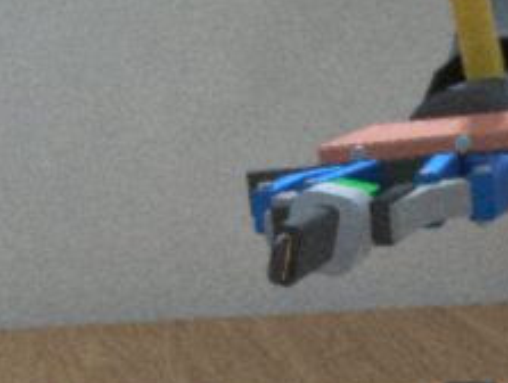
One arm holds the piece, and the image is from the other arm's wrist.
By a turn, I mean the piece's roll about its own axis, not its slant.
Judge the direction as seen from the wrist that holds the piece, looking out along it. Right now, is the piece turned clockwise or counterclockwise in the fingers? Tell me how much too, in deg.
counterclockwise, 16°

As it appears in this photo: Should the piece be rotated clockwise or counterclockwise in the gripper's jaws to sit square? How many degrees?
counterclockwise, 16°

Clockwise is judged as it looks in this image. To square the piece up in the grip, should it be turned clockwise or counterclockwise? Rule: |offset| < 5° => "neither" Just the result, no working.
counterclockwise

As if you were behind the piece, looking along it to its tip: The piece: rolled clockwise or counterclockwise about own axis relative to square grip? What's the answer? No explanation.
counterclockwise
